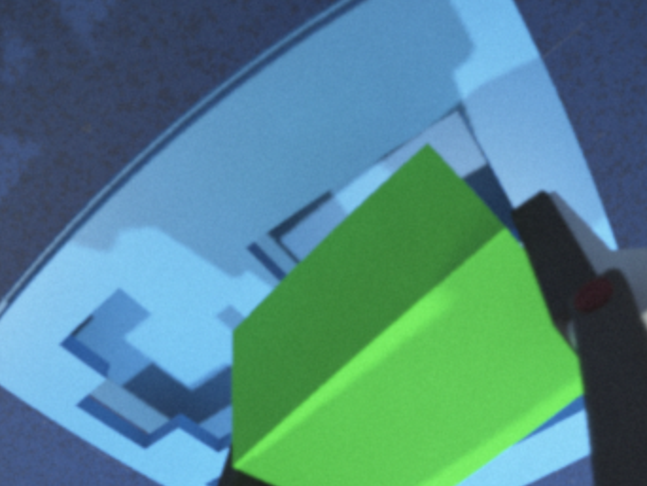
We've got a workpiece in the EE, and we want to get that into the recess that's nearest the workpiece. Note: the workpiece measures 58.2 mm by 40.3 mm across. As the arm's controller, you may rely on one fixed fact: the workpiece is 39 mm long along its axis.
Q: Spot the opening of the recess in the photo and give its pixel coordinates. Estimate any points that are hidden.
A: [393, 239]
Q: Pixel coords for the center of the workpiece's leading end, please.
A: [386, 293]
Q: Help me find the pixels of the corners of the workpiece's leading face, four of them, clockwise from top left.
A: [232, 331], [427, 142], [532, 261], [356, 408]
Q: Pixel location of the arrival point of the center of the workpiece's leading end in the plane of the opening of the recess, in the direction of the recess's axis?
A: [375, 248]
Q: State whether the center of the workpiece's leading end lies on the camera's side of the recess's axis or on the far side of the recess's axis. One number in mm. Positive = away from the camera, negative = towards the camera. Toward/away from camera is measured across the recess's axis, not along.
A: +1.2
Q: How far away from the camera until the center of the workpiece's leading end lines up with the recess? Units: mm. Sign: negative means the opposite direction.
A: -1.2
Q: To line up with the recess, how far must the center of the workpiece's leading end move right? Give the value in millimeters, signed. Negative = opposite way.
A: +5.0
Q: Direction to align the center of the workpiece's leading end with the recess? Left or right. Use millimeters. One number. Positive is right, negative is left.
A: +5.0
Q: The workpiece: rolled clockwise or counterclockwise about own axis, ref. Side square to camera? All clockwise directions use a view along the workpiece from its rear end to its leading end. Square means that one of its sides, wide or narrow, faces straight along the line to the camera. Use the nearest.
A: counterclockwise
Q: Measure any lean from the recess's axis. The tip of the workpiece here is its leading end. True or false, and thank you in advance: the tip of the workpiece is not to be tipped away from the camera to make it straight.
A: True
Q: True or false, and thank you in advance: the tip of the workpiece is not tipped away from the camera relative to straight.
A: False
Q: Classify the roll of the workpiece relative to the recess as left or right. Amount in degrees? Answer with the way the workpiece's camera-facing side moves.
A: 9° left
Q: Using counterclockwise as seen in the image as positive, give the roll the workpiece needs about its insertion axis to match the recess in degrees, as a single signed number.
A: -9
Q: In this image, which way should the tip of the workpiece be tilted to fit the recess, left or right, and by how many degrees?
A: Right, 5 degrees
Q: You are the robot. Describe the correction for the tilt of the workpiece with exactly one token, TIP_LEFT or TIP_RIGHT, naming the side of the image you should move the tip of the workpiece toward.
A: TIP_RIGHT
